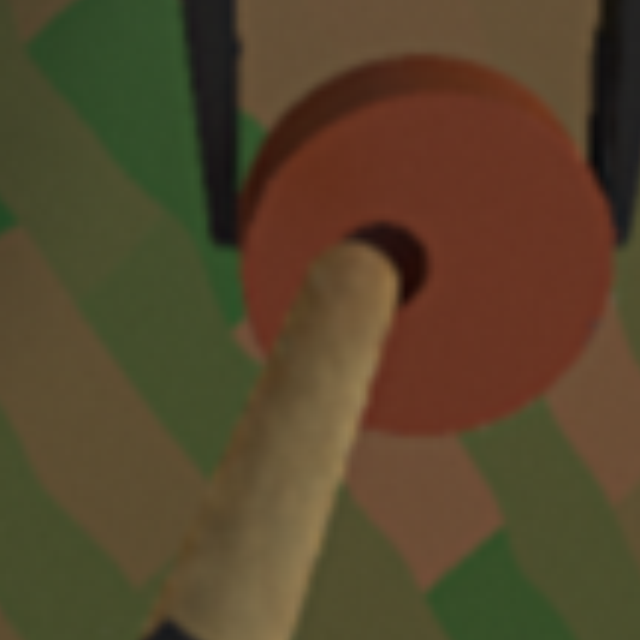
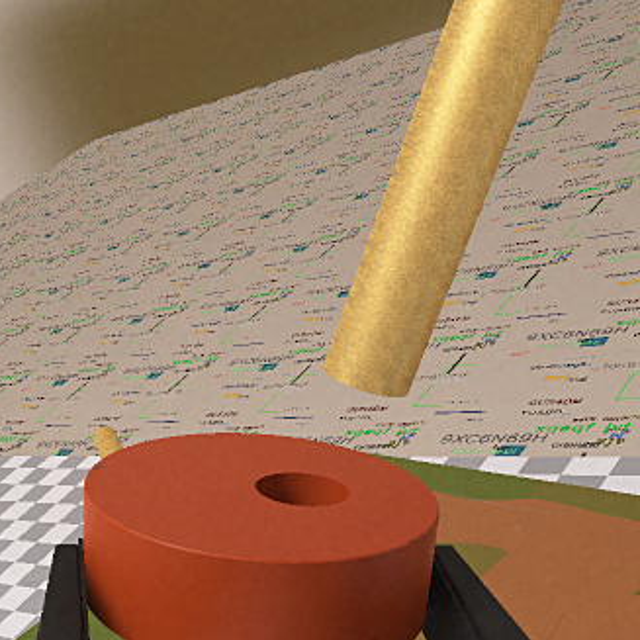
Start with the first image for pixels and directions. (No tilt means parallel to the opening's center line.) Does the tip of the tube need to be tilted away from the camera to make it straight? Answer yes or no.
no
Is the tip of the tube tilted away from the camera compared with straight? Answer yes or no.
yes
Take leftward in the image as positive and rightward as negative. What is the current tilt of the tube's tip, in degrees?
-11°
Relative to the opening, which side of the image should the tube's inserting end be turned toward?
Left
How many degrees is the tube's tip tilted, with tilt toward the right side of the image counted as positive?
11°
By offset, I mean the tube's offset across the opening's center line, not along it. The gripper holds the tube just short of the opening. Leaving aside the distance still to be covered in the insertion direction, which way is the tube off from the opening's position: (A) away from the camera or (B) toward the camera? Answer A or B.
B
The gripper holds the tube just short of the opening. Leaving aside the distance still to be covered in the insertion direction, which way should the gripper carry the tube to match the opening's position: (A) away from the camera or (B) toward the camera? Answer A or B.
A
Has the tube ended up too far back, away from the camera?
No
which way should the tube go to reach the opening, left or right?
right
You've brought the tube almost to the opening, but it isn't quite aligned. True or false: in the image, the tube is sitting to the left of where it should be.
True
